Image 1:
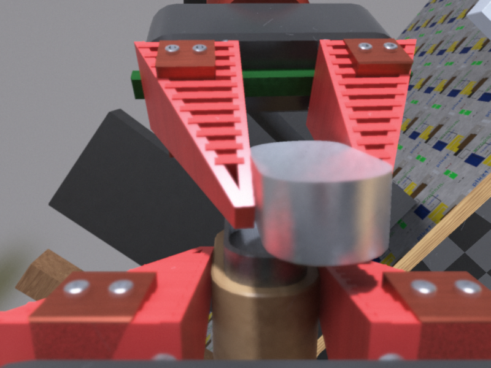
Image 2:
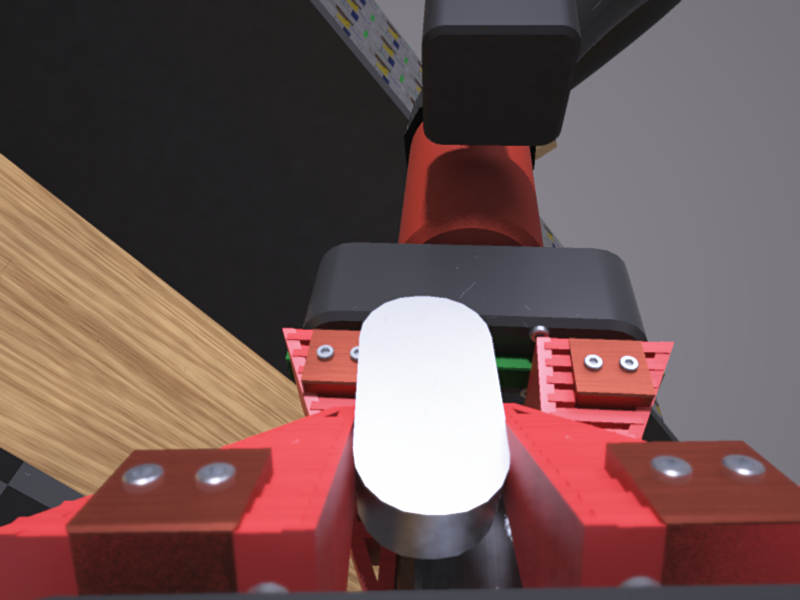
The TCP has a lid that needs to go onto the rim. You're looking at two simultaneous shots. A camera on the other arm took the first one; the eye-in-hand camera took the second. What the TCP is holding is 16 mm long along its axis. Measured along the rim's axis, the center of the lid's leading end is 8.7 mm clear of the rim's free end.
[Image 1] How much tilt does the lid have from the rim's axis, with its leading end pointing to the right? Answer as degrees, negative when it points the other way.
2.9

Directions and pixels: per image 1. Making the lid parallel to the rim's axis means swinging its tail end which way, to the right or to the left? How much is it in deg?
right, 2.9 degrees

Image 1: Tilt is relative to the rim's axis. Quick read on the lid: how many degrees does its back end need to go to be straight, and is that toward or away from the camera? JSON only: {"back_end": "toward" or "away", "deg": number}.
{"back_end": "away", "deg": 2.2}

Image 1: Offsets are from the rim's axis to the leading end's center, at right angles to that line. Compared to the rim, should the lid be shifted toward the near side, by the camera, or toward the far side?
Toward the far side, 19.2 mm.

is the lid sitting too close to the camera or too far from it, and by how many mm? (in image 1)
too close to the camera, 19.2 mm

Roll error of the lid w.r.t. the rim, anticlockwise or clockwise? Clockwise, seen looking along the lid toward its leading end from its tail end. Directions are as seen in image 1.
anticlockwise

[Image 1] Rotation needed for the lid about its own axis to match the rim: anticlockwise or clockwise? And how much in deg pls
clockwise, 2.4 degrees

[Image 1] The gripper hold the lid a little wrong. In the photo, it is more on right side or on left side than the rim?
Right side

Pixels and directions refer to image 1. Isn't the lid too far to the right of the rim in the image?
Yes

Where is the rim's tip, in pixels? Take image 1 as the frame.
[261, 226]

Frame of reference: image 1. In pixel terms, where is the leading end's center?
[308, 219]

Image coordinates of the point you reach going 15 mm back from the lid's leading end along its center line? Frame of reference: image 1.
[308, 159]

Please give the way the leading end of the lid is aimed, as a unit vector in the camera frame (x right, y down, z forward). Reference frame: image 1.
[0.05, 0.96, 0.27]

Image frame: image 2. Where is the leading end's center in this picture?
[424, 437]

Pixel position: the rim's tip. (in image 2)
[475, 560]

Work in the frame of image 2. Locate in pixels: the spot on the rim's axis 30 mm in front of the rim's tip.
[487, 478]

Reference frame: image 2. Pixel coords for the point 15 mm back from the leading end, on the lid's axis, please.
[428, 390]

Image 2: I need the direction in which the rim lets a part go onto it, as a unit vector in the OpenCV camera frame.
[0.03, 0.70, 0.71]

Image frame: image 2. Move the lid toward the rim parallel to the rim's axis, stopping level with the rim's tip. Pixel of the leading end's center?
[424, 460]

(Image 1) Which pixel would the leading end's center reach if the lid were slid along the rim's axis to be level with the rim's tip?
[307, 253]

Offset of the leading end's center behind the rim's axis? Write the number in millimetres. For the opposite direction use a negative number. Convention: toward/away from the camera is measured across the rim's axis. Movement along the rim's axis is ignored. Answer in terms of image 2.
20.0

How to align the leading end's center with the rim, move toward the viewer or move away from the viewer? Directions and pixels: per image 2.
toward

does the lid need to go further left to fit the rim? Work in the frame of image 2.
no

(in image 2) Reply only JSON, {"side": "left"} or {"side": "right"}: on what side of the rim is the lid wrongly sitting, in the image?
{"side": "left"}
